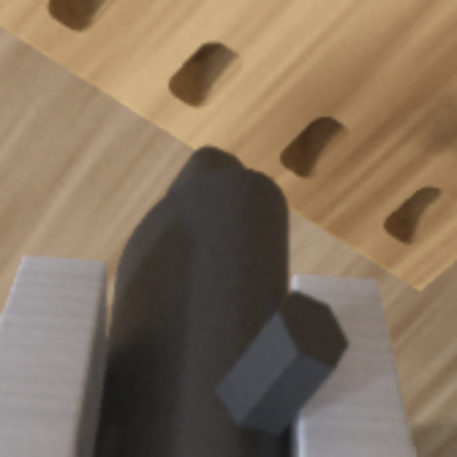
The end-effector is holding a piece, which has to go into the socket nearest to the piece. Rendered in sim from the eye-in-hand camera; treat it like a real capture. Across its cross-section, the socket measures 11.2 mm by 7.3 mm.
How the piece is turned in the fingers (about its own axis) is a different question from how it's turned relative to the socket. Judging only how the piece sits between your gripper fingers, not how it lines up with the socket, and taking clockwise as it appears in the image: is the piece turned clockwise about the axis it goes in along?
Yes
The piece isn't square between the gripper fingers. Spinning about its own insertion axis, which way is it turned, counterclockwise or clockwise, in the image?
clockwise
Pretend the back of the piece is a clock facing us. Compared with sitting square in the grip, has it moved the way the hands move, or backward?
It has moved the way the hands move, 25.8°.
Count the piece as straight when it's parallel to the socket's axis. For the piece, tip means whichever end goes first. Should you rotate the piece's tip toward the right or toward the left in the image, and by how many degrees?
Toward the left, 2.1°
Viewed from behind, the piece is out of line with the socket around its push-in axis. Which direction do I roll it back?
Clockwise
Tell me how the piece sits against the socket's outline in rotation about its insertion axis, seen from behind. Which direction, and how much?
Counterclockwise, 9.8 degrees
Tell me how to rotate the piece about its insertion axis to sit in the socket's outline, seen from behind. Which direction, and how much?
Clockwise, 9.8 degrees
